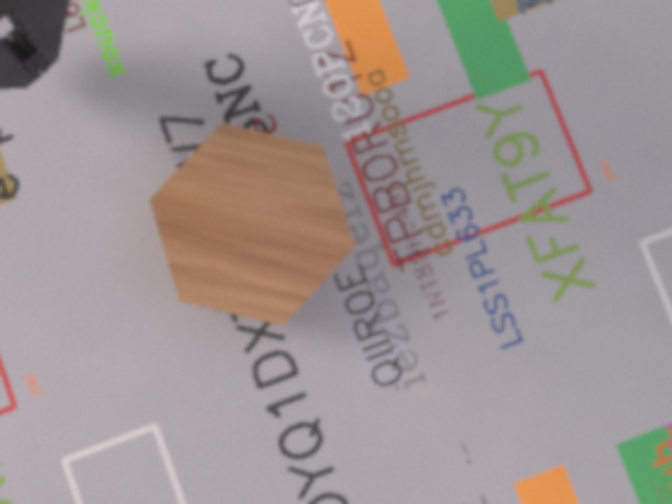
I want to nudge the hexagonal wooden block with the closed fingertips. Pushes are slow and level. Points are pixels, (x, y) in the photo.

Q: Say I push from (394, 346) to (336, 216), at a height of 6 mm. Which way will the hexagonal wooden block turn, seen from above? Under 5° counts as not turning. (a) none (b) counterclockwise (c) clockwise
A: b
